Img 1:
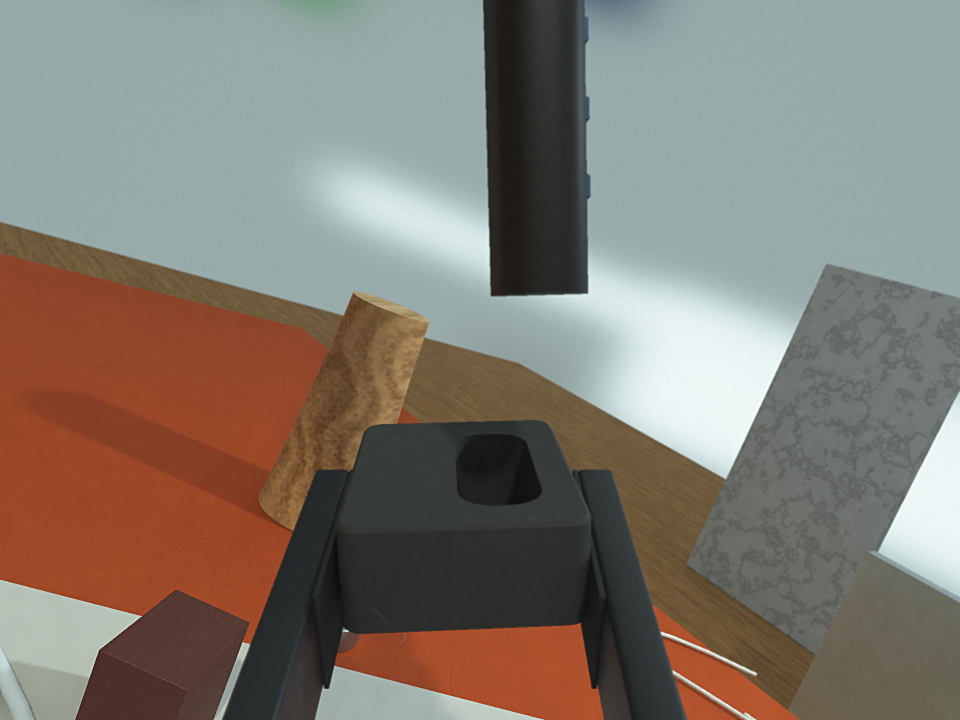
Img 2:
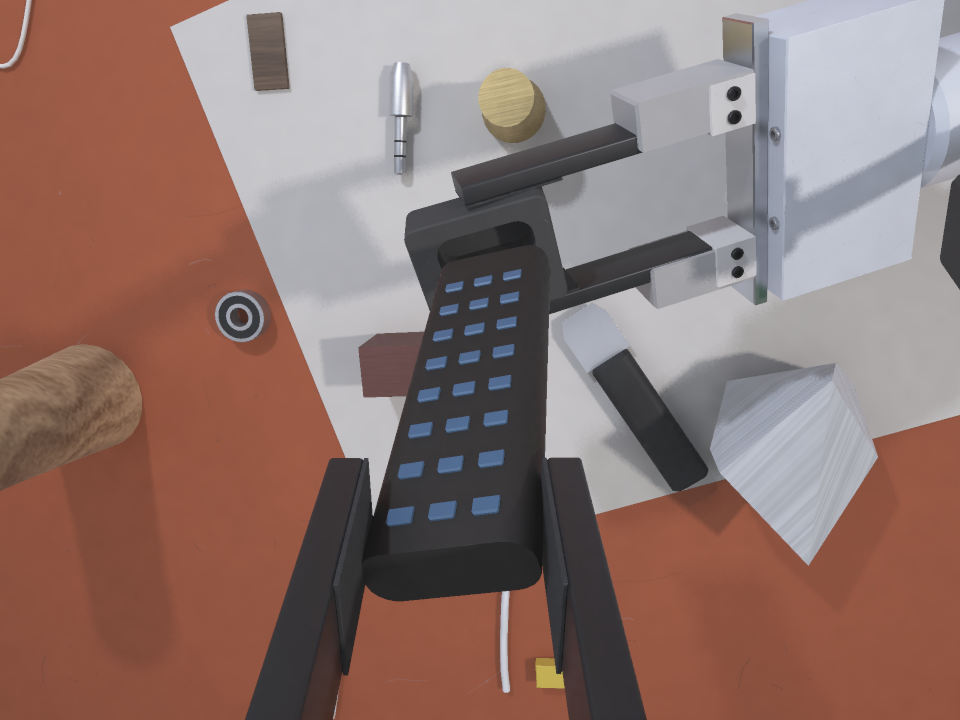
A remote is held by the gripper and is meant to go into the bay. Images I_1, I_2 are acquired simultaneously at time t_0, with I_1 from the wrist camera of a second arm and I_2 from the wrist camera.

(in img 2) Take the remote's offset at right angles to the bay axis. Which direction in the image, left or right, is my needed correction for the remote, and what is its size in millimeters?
Left, 1.6 mm
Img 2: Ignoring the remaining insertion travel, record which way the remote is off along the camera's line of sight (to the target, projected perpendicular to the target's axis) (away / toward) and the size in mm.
Toward, 7.3 mm
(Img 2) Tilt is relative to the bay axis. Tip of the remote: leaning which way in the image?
Right
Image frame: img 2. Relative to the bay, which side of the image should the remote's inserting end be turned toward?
Left
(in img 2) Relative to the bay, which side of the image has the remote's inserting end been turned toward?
Right
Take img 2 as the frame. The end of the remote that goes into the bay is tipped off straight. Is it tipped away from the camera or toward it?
toward
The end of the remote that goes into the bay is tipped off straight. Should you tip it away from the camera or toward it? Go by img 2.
away
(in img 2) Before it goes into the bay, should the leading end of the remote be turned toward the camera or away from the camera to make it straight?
away
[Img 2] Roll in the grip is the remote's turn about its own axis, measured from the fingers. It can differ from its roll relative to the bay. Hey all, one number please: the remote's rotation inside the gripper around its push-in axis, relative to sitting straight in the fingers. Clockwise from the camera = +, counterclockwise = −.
-17°
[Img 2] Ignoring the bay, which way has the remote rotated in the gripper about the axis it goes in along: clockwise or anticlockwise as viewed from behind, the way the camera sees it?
anticlockwise
